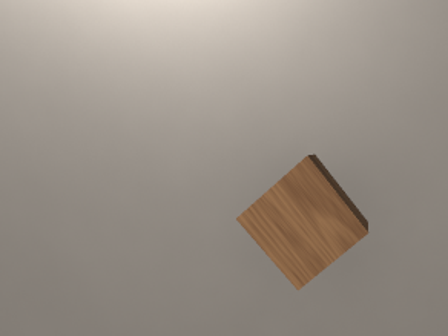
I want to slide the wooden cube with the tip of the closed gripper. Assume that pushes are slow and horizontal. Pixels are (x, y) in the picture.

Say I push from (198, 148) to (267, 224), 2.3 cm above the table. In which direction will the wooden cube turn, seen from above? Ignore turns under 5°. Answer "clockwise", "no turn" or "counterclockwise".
counterclockwise
